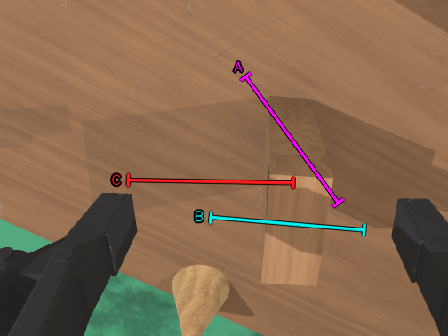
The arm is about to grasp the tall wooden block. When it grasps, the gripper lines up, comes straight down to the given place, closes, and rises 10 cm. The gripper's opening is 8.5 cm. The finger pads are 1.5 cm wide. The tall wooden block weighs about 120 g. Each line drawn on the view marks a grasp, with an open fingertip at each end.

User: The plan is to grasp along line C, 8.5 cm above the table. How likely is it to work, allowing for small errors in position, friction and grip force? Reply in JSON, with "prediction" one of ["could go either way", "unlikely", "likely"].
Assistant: {"prediction": "unlikely"}
